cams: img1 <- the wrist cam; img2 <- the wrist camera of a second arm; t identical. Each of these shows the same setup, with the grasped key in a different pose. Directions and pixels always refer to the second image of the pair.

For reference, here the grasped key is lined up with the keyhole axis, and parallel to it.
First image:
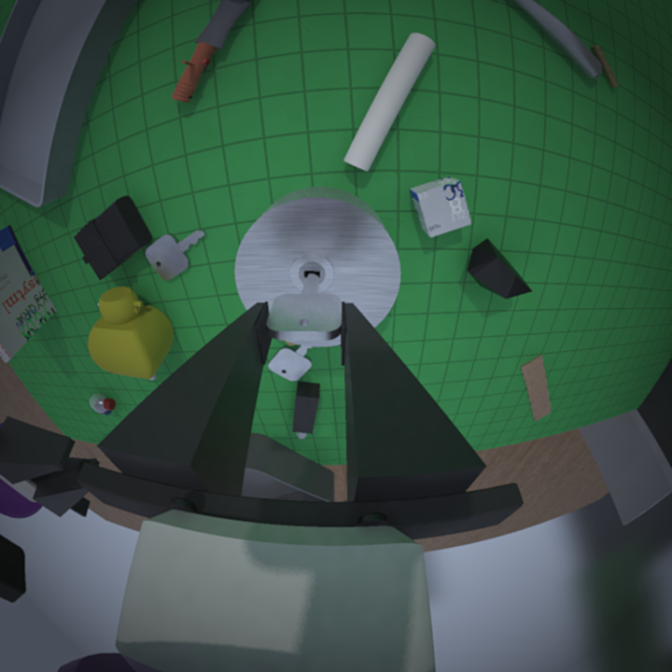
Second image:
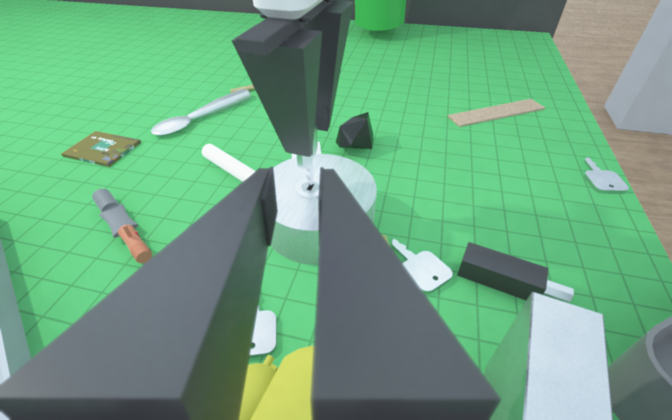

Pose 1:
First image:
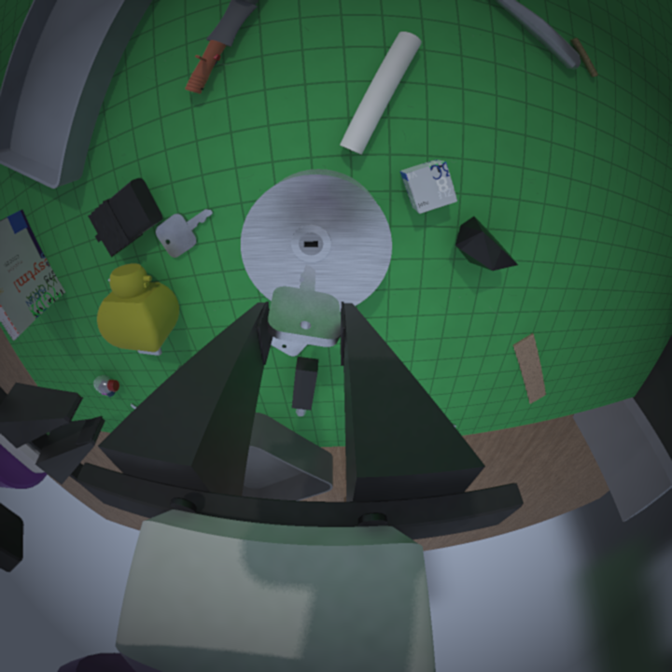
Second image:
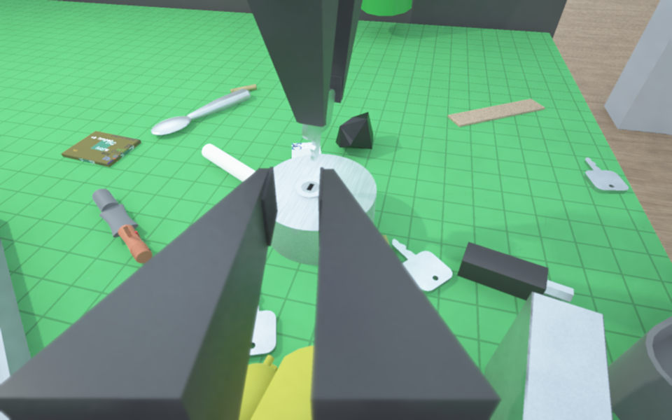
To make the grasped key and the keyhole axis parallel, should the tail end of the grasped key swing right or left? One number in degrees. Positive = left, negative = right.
8.0

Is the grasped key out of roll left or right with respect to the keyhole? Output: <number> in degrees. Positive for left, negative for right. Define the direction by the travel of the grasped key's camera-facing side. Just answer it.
14.2

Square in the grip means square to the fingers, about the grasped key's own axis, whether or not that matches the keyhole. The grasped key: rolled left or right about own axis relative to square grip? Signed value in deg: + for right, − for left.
-14.4

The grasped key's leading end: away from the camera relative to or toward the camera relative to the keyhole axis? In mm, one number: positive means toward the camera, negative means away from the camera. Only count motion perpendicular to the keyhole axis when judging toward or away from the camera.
1.5
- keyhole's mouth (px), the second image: (310, 187)

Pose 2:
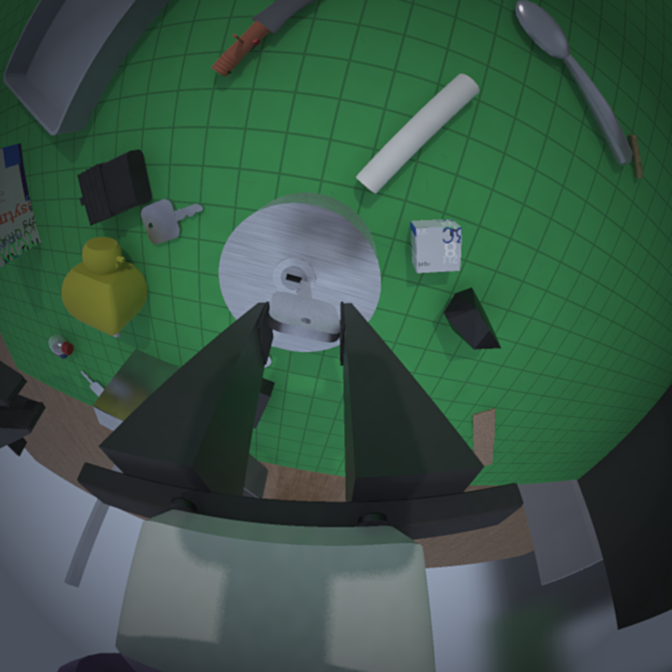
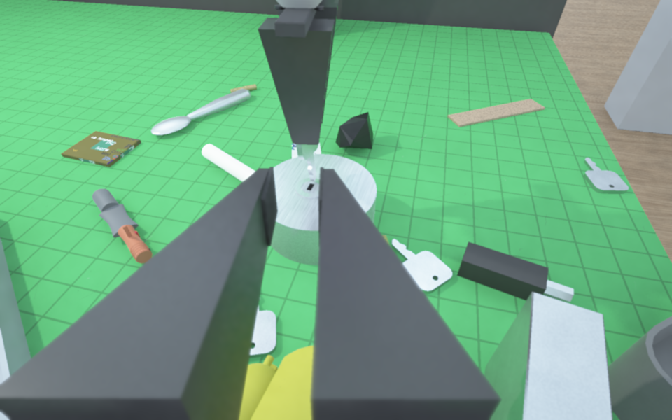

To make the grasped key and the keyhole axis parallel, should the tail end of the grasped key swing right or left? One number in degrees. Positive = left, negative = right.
-2.9

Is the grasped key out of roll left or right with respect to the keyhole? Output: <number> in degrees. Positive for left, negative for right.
1.9

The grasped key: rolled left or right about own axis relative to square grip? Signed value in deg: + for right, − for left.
-17.3

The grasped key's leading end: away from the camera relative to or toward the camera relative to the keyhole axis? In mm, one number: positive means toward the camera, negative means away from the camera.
-4.4

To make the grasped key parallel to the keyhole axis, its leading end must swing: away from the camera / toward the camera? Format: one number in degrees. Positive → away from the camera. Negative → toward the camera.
10.6
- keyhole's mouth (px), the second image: (310, 187)

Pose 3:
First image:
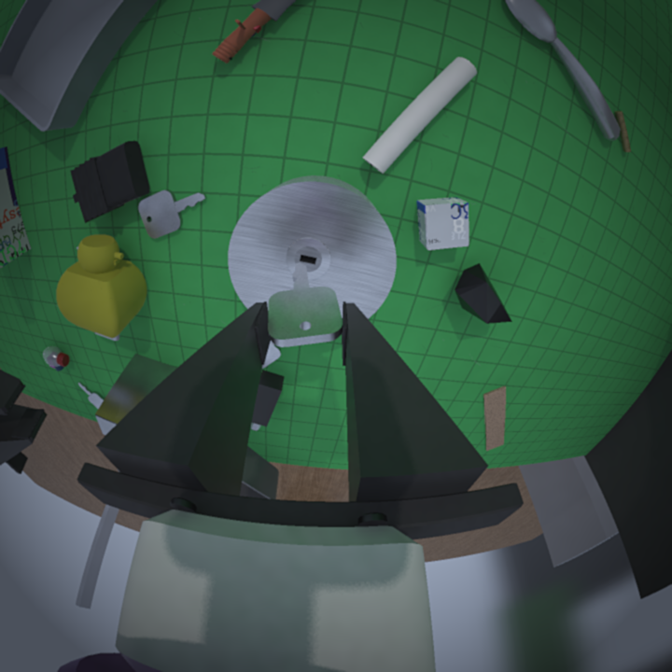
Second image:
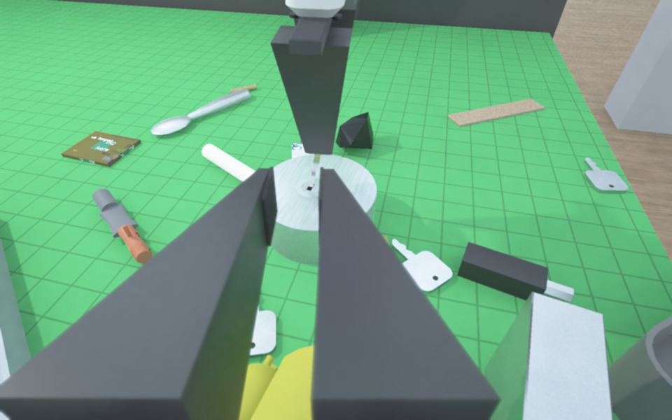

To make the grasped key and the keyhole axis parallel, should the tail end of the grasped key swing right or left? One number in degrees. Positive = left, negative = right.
13.0

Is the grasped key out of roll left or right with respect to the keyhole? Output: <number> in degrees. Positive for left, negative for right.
-16.1

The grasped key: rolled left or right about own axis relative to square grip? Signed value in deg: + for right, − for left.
1.7

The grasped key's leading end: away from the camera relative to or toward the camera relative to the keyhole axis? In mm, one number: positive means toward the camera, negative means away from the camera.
4.3

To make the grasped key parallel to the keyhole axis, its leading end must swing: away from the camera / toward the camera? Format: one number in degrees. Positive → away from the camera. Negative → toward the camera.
6.7
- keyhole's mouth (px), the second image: (310, 187)

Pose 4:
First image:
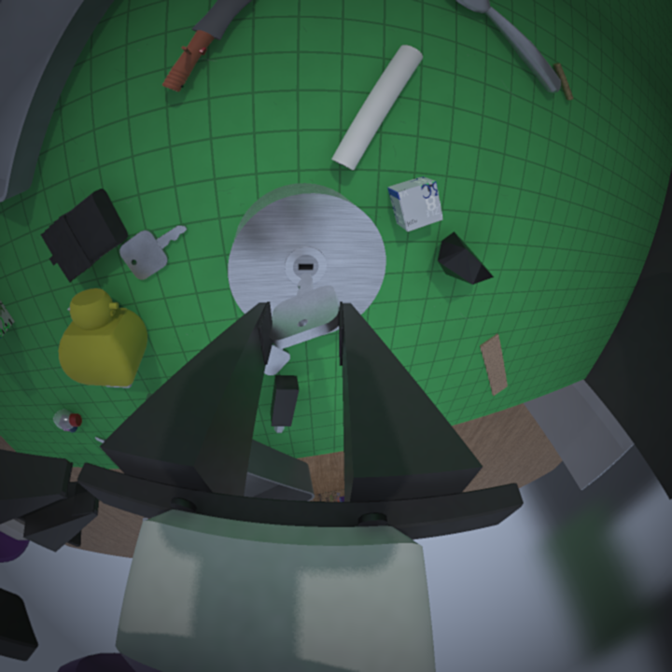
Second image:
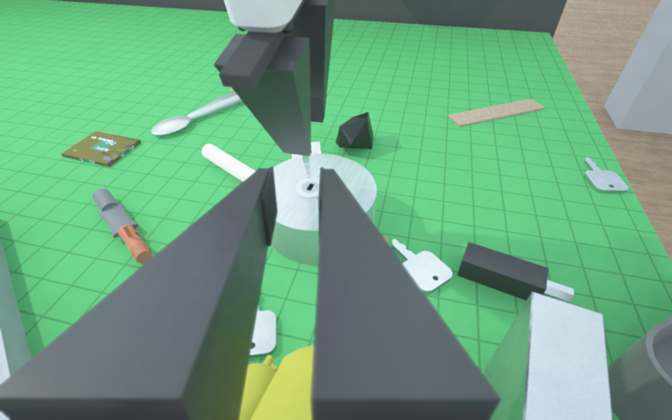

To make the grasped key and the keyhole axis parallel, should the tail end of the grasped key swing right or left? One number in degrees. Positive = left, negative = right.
-3.0

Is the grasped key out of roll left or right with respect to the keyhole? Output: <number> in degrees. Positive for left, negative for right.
-25.1

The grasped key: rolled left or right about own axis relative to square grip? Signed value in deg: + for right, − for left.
20.8

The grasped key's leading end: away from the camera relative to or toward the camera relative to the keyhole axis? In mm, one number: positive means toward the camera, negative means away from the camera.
1.8

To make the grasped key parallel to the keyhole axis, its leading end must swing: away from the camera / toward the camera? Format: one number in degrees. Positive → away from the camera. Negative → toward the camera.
-6.4
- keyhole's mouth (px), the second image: (310, 187)

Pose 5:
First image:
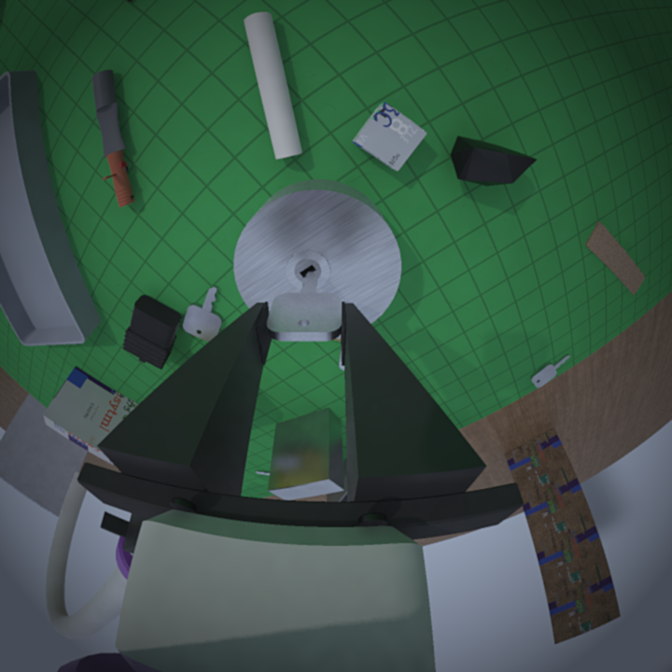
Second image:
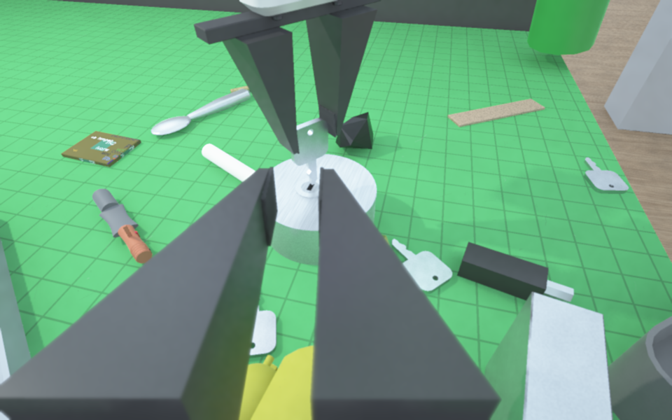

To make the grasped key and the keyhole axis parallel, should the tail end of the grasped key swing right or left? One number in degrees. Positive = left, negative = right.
0.0

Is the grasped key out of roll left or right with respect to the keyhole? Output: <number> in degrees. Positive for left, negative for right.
33.9

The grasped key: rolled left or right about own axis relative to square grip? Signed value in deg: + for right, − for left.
0.0

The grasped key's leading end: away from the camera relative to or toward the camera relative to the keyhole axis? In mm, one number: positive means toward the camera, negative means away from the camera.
-0.3

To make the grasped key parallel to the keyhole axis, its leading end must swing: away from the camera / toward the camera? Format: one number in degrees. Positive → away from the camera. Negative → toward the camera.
0.0
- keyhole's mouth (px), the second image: (310, 187)
